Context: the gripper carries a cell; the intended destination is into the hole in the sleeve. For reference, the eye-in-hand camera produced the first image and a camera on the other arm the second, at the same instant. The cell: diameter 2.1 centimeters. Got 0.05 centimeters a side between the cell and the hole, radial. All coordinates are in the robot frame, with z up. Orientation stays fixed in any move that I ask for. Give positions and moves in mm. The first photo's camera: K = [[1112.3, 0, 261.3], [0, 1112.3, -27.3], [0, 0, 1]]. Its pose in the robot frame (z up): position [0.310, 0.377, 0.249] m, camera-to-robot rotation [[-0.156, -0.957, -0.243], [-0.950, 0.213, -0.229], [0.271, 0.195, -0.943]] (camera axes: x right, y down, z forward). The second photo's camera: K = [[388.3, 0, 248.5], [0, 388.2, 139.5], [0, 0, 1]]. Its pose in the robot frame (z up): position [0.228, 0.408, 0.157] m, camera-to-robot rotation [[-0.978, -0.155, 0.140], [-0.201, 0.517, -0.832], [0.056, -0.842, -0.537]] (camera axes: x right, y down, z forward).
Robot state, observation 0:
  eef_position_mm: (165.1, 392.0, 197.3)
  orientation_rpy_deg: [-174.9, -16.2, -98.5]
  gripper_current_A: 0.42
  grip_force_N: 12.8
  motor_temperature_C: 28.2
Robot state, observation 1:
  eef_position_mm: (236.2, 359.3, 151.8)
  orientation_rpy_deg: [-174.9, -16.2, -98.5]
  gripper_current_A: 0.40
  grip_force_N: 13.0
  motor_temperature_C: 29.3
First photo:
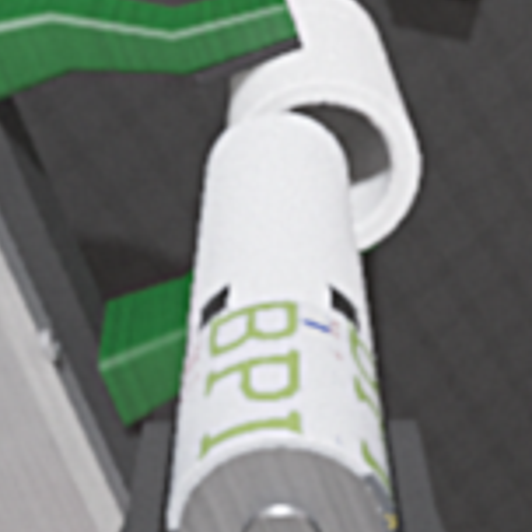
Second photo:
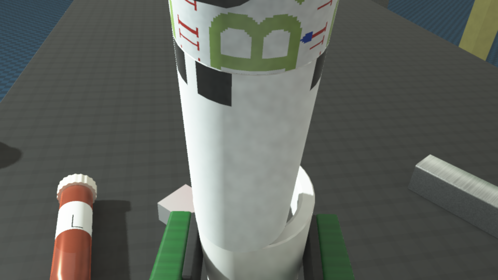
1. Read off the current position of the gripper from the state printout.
(236.2, 359.3, 151.8)
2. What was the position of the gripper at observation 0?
(165.1, 392.0, 197.3)
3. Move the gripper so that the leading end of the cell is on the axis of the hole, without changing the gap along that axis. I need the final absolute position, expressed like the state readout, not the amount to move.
(234.8, 352.6, 153.7)
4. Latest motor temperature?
29.3 C
